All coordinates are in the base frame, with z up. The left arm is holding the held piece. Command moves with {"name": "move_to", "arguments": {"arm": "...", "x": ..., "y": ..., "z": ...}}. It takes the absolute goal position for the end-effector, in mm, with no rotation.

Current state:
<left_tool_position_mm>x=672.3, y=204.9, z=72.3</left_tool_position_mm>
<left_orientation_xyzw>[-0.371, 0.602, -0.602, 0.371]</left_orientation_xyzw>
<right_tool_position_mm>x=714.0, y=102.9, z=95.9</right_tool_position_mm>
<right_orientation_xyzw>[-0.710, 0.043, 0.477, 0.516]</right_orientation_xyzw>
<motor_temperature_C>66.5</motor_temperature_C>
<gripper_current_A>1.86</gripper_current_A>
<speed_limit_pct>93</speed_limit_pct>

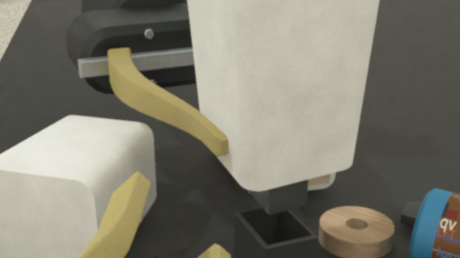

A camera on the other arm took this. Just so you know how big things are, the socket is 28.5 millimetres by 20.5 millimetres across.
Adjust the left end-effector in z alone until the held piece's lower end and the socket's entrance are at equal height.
{"name": "move_to", "arguments": {"arm": "left", "x": 672.3, "y": 204.9, "z": 59.8}}
